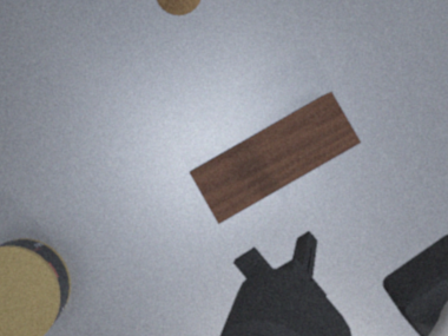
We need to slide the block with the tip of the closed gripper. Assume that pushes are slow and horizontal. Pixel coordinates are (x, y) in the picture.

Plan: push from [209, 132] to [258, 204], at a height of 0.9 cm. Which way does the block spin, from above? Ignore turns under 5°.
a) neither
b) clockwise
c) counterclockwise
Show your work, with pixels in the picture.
In the picture, it goes mostly down.
The center of mass is at [272, 157].
The push's line passes left of the center of mass.
Pushing down, left of the center of mass, turns it counterclockwise.
Answer: c
